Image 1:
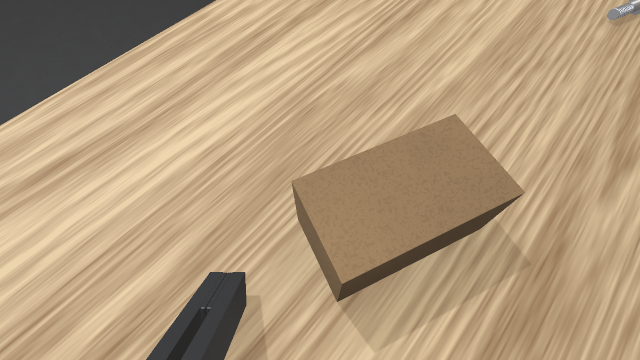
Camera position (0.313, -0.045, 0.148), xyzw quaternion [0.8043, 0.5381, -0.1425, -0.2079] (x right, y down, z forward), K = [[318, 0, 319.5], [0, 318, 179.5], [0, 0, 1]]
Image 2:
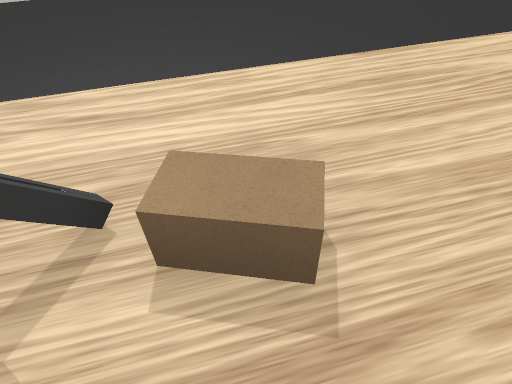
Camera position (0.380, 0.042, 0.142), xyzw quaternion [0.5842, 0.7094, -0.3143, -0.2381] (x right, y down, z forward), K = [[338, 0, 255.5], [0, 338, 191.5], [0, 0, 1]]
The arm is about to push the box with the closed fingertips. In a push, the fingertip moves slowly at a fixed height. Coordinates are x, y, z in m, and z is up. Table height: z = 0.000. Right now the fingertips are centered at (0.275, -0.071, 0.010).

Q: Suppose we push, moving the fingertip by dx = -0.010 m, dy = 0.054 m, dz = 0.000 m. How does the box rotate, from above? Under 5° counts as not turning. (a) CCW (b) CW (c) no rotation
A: b

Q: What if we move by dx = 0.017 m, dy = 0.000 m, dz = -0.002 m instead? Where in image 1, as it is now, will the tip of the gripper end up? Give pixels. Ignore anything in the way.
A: (240, 330)

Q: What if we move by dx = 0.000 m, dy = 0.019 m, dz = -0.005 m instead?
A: (272, 273)
